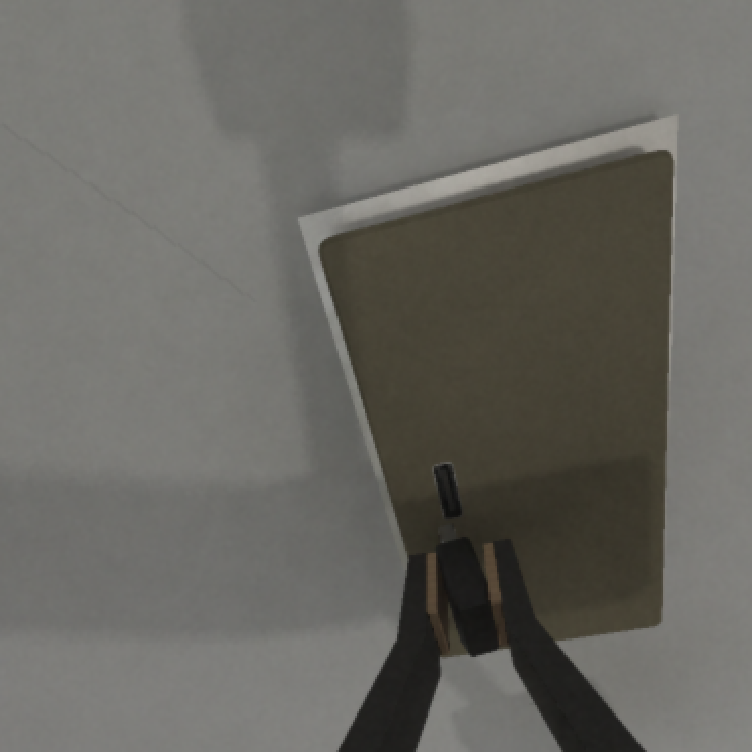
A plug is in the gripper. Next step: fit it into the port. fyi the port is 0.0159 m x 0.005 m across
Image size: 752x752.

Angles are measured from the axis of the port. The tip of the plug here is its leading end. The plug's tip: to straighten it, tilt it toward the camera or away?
Away, by 3.9°.
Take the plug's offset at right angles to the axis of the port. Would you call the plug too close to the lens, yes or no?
No
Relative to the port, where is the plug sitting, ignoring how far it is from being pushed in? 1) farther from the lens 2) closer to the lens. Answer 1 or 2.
1
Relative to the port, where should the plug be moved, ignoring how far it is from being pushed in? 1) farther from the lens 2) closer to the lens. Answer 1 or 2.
2
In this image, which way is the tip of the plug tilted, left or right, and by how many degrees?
Left, 10.9 degrees
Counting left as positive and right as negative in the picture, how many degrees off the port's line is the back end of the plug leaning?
-10.9°
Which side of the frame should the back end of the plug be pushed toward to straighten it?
Left
